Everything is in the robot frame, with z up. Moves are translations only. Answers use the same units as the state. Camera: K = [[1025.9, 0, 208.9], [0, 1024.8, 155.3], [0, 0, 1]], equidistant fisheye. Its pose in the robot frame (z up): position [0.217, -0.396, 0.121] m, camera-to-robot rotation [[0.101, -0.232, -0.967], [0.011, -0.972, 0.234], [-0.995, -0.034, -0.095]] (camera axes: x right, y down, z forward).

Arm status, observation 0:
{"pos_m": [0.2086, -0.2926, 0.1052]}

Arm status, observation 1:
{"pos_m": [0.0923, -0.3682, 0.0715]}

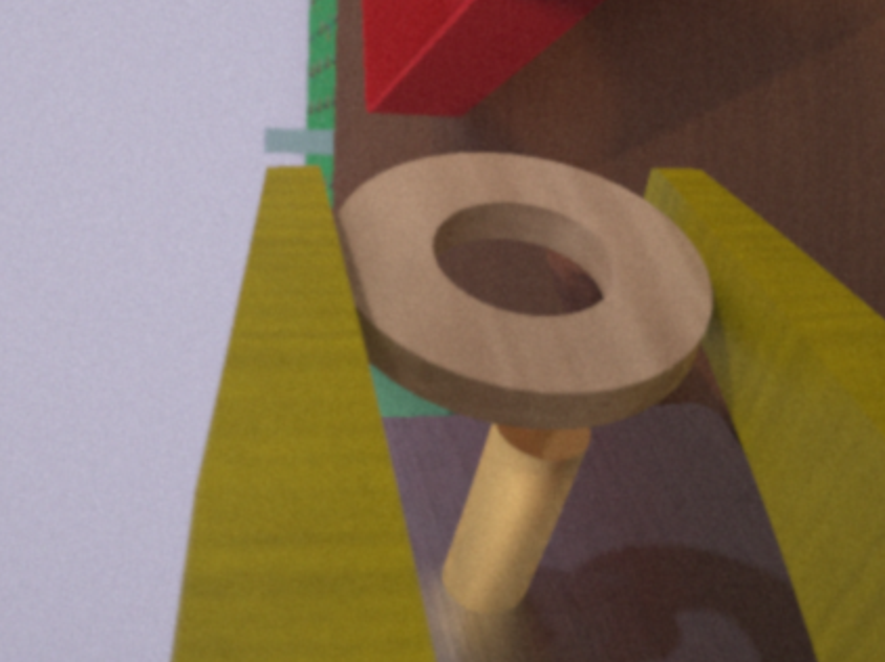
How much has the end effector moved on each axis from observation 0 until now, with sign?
[-0.1163, -0.0756, -0.0337]
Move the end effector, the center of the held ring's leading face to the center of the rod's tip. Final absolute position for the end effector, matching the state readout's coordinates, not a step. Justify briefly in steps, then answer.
Now at [0.0923, -0.3682, 0.0715]
Move by [-0.0131, -0.0166, -0.0091]
x: 0.0923 - 0.0131 = 0.0792
y: -0.3682 - 0.0166 = -0.3848
z: 0.0715 - 0.0091 = 0.0624
Final answer: [0.0792, -0.3848, 0.0624]
